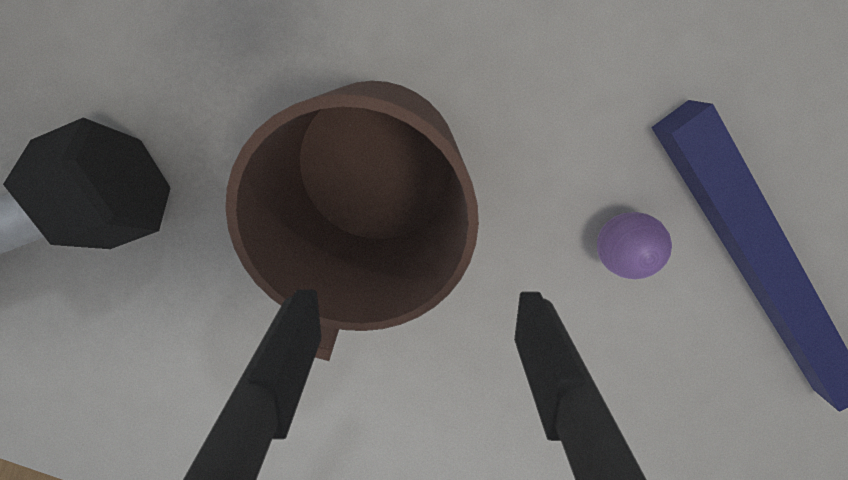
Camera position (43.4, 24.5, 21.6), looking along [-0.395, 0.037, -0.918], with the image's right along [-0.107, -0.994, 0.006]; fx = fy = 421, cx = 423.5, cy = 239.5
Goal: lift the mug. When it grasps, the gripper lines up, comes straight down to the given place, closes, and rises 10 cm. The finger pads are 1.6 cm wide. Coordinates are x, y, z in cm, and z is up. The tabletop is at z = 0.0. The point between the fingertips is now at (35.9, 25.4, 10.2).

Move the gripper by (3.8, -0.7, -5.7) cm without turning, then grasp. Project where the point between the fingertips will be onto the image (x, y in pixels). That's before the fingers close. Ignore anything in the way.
(425, 157)

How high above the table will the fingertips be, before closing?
4.5 cm

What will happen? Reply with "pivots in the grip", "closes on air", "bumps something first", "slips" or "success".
success

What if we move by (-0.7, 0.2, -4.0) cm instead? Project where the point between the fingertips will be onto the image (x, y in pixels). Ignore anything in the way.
(416, 275)

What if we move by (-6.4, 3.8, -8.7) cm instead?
(365, 330)
